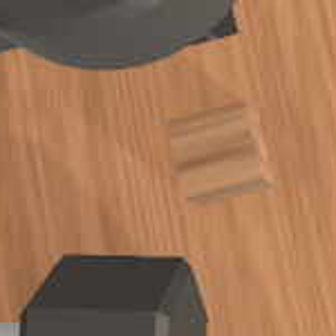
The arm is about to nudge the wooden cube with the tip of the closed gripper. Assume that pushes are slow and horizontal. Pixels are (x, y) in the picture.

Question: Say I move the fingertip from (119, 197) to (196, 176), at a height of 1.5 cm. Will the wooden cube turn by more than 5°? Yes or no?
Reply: Yes
